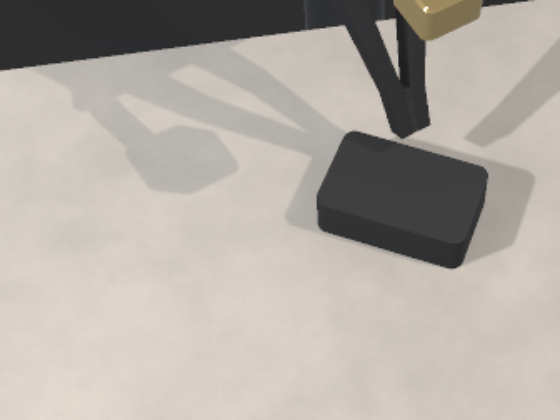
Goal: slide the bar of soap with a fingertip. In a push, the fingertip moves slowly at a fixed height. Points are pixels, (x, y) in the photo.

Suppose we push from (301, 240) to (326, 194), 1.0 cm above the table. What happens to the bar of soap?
It slides, and turns clockwise by about 20° (seen from above).
